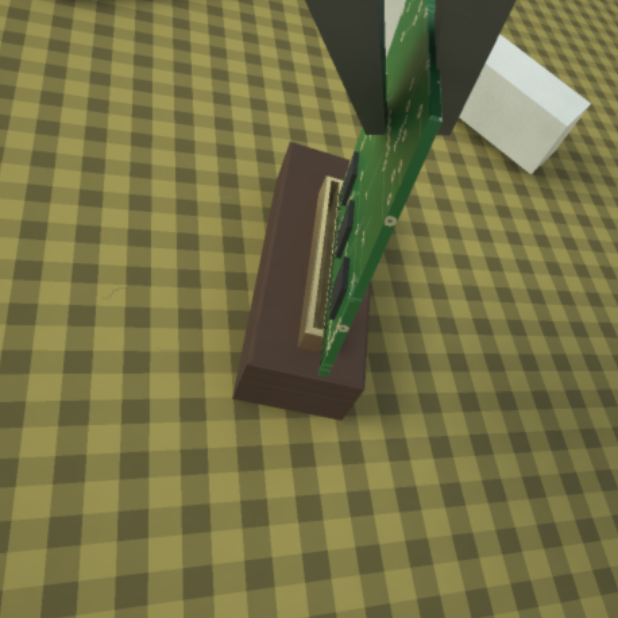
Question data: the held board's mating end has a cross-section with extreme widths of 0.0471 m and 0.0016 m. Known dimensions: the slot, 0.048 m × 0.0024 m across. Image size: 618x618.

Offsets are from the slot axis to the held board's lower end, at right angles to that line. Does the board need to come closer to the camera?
No.
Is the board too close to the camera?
Yes.
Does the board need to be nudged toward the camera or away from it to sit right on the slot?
Away from it
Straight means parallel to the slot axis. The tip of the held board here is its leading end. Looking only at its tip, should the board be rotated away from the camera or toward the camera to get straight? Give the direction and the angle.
Away from the camera, 2.0°
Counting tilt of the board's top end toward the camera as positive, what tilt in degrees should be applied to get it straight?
2.0°
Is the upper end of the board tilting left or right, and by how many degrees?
Left, 4.3 degrees
